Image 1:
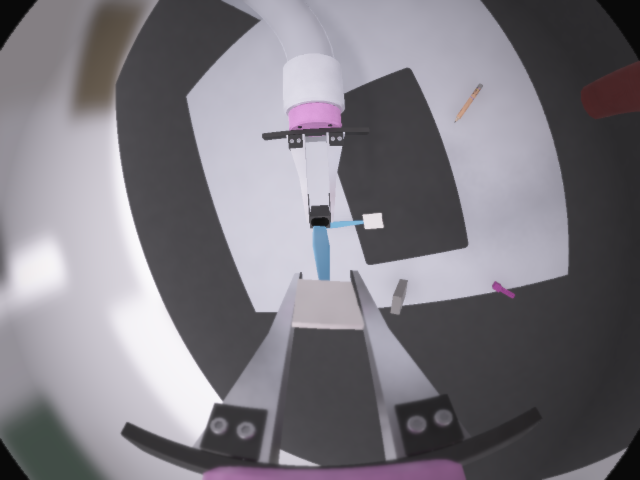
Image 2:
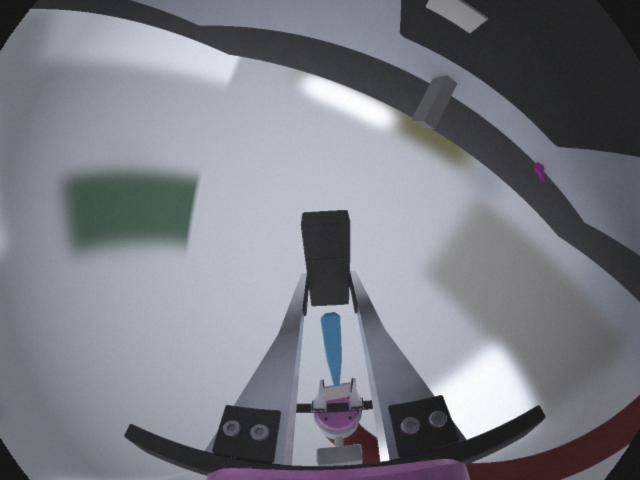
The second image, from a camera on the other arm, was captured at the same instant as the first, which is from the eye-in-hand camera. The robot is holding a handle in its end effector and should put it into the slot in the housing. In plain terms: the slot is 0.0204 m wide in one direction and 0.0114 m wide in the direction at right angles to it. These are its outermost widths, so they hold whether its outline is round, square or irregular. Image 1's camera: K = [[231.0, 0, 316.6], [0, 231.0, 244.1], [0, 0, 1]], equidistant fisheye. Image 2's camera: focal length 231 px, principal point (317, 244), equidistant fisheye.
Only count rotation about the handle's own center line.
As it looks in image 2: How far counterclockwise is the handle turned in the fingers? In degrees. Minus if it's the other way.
7
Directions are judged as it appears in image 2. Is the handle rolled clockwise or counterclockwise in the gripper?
counterclockwise
